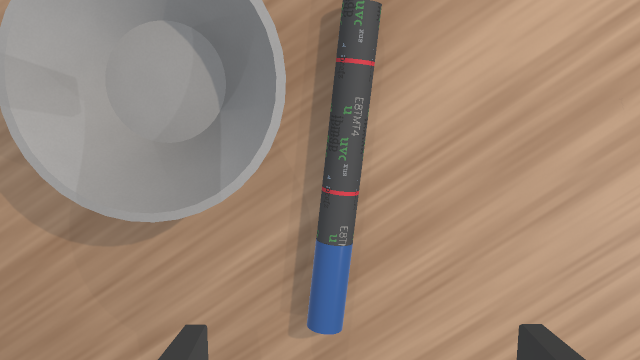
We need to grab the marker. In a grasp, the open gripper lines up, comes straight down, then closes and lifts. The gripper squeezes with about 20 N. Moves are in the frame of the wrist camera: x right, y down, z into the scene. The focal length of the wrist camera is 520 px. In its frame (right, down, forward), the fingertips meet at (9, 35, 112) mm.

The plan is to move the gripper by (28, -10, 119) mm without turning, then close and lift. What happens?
A finger hits the marker on the way in.

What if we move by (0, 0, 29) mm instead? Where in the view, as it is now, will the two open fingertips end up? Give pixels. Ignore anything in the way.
(230, 310) and (477, 309)

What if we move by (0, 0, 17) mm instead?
(222, 321) and (491, 321)

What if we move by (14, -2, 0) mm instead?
(271, 334) and (581, 333)

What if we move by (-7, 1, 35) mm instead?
(207, 307) and (444, 306)

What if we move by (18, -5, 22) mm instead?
(296, 296) and (555, 296)
